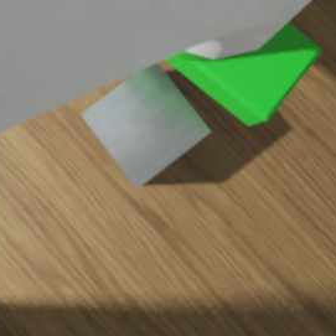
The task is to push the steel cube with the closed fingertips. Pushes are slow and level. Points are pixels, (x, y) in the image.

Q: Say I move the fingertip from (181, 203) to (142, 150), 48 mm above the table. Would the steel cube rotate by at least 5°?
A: Yes.
